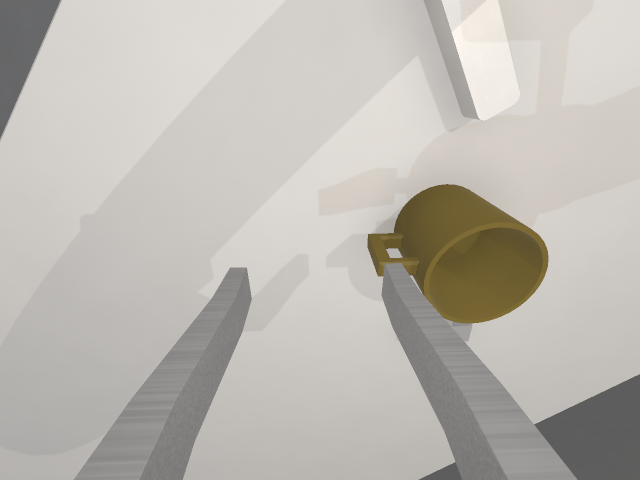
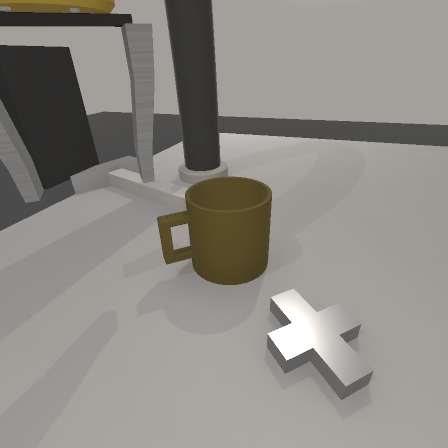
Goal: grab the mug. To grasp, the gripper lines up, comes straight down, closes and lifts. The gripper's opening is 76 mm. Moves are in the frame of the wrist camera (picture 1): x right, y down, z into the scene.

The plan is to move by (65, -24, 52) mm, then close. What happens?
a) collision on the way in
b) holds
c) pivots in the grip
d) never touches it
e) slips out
b
